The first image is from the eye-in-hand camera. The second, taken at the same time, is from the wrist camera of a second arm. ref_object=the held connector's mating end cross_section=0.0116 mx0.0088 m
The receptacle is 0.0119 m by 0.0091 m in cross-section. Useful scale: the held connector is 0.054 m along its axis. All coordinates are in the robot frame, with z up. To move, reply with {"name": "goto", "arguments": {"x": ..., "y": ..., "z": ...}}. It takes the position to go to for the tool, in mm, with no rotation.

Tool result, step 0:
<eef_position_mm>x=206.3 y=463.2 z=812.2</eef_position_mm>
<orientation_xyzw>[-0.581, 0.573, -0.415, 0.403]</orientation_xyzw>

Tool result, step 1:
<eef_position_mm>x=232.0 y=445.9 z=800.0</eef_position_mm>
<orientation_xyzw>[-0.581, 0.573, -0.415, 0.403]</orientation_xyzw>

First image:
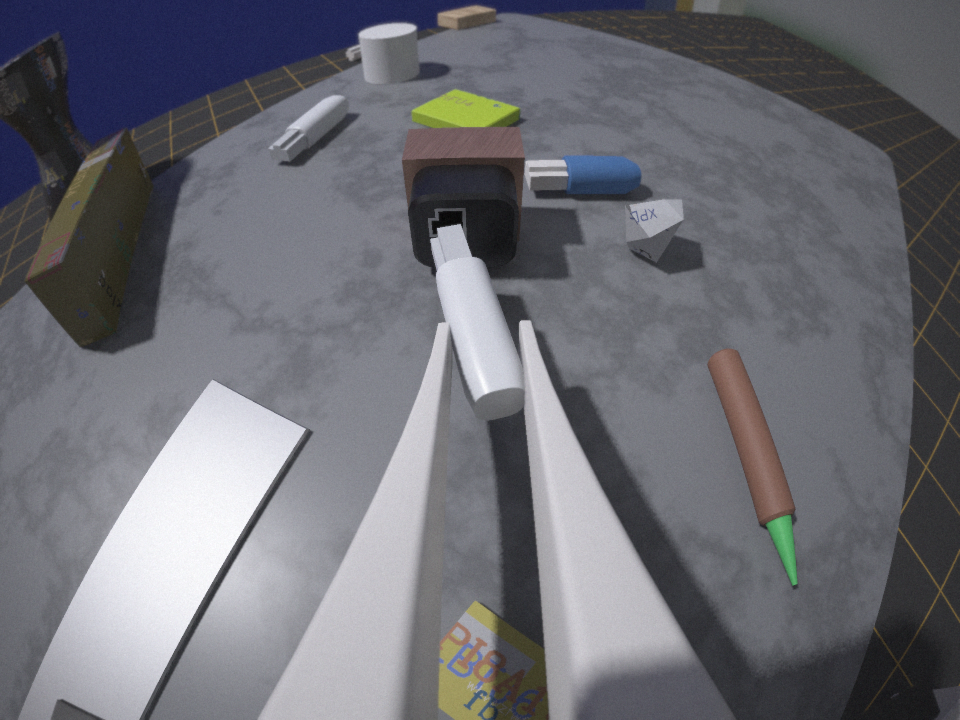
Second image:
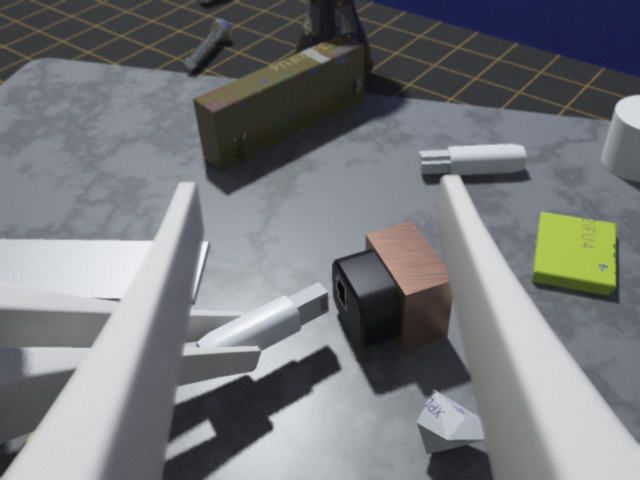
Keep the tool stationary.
{"name": "goto", "arguments": {"x": 232.0, "y": 445.9, "z": 800.0}}
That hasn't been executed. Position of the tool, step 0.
x=206.3 y=463.2 z=812.2
